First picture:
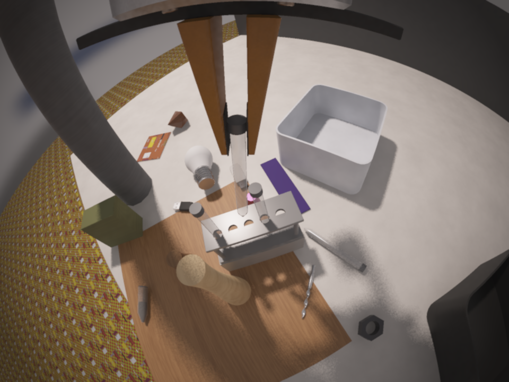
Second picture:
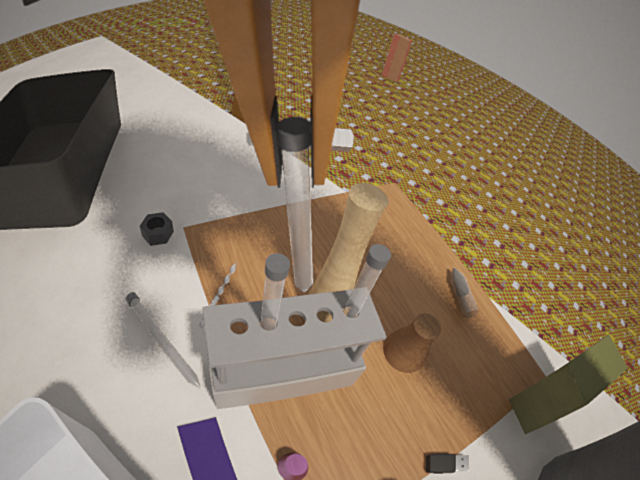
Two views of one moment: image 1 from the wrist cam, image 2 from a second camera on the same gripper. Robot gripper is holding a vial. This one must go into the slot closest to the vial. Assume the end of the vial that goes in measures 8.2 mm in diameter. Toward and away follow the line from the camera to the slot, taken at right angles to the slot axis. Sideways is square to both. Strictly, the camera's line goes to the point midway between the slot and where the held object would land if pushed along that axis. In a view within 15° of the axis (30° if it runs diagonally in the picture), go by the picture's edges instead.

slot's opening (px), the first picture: (248, 223)
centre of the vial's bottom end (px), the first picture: (242, 215)
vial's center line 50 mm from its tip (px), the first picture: (240, 174)
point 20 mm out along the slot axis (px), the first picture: (243, 214)
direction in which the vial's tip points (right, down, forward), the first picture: [0.00, 0.62, 0.79]
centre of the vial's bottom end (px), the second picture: (304, 290)
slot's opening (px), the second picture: (297, 318)
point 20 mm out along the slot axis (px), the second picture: (303, 298)
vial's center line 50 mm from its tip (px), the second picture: (299, 219)
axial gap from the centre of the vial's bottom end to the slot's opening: 22.8 mm
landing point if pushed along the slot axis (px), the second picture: (297, 313)
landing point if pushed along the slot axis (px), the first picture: (248, 227)
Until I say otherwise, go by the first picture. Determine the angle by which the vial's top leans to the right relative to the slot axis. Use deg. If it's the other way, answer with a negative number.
11
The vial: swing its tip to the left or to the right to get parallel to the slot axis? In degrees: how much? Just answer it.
right, 11°
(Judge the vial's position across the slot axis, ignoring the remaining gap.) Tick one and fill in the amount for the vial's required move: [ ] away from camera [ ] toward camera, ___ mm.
Away from camera, 2.7 mm
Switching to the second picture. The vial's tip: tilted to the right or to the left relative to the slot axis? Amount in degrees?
right, 10°
